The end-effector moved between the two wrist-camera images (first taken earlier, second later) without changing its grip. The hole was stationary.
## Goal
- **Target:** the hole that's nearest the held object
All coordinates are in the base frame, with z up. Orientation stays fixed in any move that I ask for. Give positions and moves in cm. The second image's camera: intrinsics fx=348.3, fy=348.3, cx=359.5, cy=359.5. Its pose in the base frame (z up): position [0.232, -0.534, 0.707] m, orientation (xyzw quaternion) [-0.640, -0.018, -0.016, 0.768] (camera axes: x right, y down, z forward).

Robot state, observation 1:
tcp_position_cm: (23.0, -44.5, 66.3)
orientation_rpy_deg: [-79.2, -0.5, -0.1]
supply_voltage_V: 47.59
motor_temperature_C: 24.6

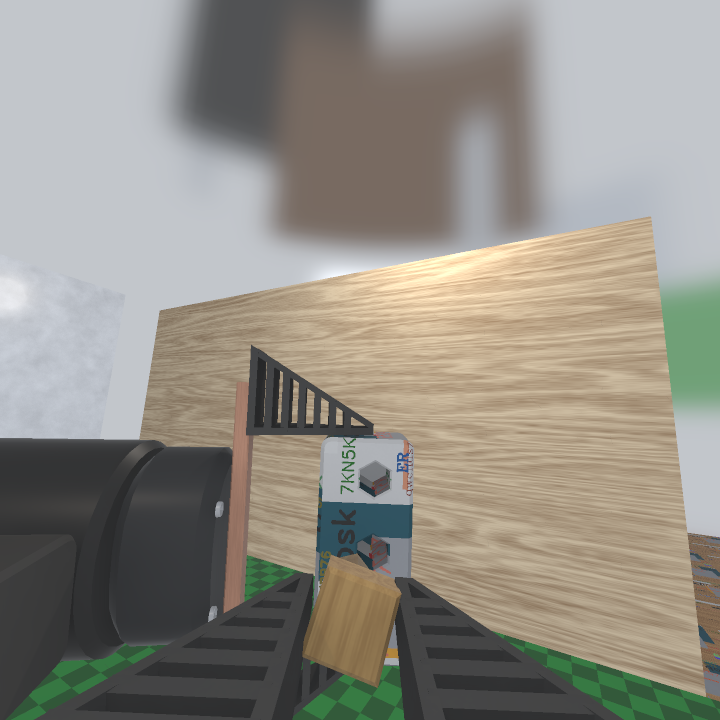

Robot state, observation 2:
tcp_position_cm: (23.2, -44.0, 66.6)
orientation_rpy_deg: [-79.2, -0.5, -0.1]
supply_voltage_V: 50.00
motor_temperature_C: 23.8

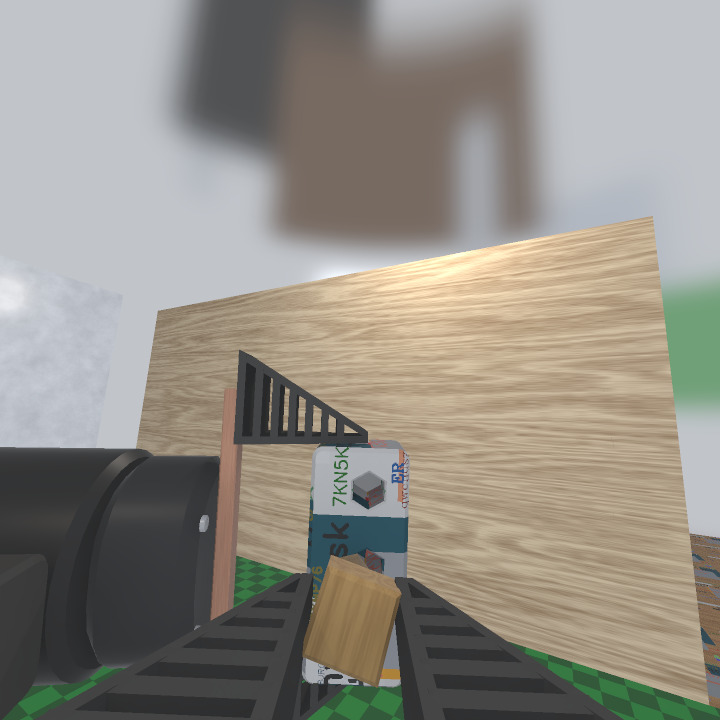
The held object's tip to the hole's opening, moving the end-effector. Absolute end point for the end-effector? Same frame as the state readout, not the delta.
(23.7, -43.7, 66.6)
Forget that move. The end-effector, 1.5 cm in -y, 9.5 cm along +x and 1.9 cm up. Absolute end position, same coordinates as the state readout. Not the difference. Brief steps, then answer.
Now at (23.2, -44.0, 66.6)
Move by (9.5, -1.5, 1.9)
x: 23.2 + 9.5 = 32.7
y: -44.0 - 1.5 = -45.5
z: 66.6 + 1.9 = 68.5
=> (32.7, -45.5, 68.5)
